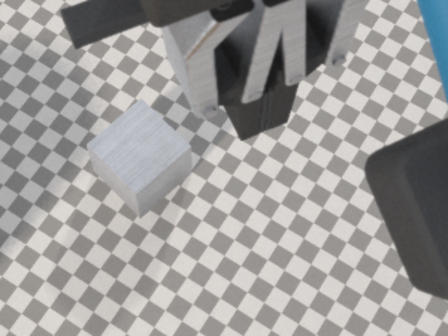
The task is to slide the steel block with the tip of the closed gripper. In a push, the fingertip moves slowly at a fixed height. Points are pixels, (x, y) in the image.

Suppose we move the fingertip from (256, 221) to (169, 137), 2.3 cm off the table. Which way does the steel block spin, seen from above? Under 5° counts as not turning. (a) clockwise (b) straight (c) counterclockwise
c
